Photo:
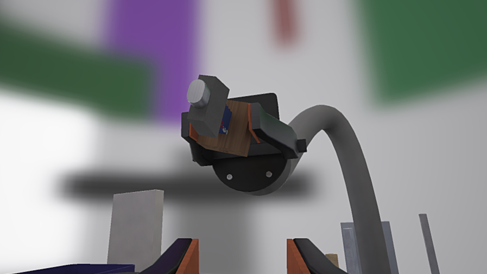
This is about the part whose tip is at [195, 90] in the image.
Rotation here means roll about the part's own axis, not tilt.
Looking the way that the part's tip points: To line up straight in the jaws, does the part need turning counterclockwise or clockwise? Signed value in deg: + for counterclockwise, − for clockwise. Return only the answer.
-16
